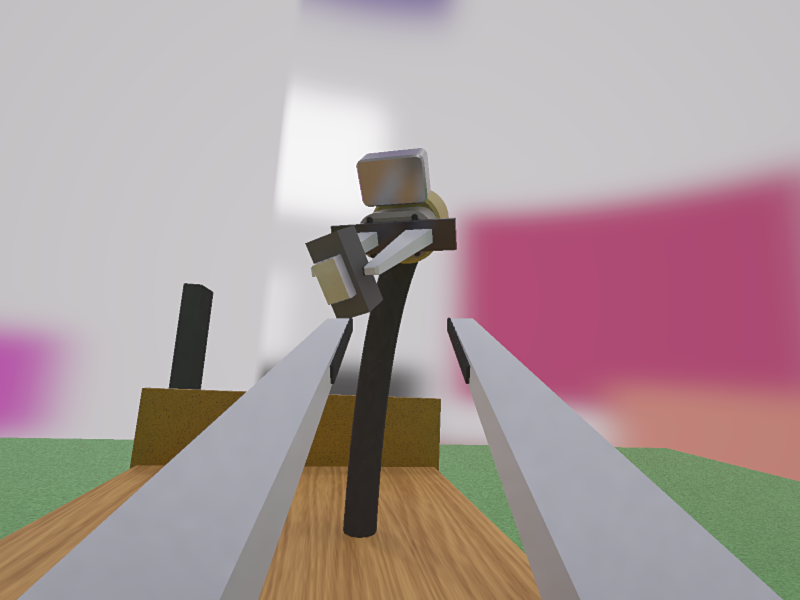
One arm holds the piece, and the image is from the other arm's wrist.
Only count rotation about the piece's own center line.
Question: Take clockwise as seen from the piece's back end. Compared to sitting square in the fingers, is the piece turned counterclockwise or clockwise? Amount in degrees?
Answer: Clockwise, 16.6°
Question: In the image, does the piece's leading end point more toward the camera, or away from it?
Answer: Toward
